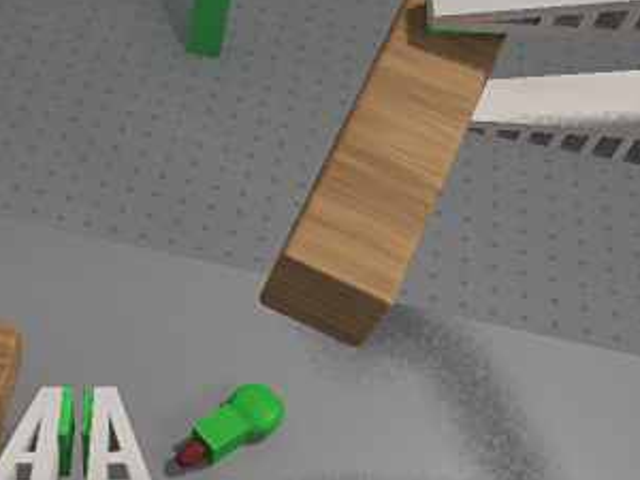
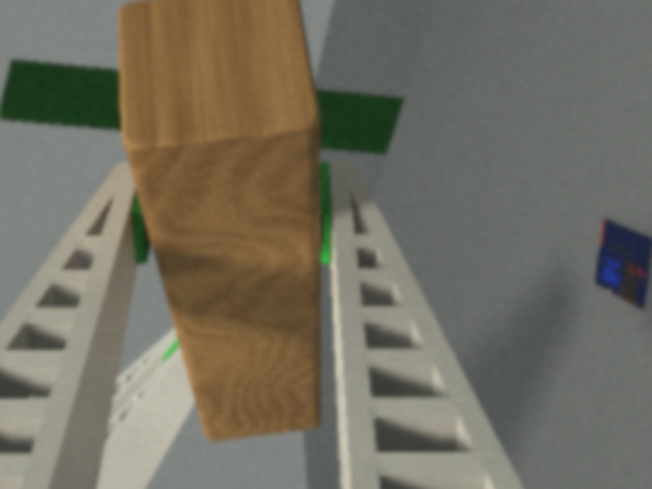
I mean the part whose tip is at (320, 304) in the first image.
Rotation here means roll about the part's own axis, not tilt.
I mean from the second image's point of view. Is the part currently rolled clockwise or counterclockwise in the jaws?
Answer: counterclockwise
